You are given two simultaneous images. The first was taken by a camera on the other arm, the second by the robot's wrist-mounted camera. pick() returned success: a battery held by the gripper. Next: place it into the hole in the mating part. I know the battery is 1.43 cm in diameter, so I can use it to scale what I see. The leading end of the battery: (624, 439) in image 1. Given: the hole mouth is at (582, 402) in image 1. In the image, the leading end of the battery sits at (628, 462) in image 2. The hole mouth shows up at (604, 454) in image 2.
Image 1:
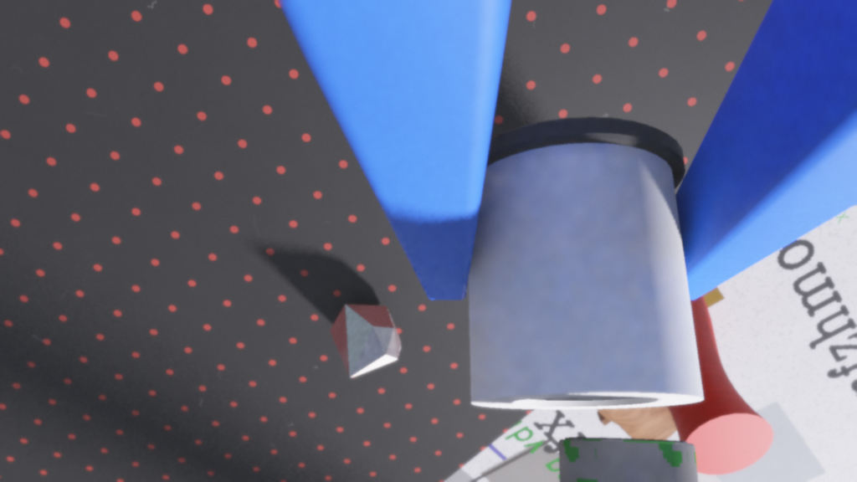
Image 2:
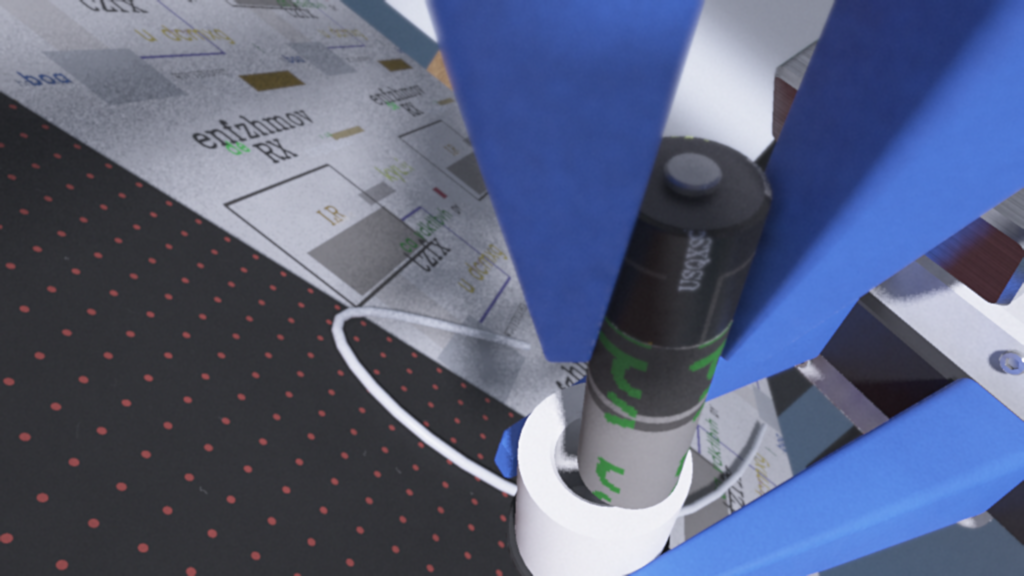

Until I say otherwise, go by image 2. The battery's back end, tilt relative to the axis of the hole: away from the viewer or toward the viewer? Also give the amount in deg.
Away, 1.5°
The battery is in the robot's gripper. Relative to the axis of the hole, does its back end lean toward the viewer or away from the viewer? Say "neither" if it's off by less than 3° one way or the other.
neither
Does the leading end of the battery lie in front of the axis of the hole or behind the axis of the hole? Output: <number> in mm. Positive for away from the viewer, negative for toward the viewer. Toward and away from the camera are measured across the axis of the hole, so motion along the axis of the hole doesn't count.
-2.4
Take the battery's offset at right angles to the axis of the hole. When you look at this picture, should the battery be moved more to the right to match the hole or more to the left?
left
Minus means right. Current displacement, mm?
-3.5 mm
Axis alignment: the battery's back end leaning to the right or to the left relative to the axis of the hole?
Left
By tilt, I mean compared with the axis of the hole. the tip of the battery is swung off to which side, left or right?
right
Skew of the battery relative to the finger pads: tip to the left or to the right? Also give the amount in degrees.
Right, 1.1°
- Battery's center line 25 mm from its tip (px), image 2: (652, 352)
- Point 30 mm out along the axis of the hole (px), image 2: (633, 329)
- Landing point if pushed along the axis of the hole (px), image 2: (624, 476)
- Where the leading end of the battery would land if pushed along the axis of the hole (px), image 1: (620, 402)
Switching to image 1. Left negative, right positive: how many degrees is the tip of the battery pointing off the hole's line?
2.2°
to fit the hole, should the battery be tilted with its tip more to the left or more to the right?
left
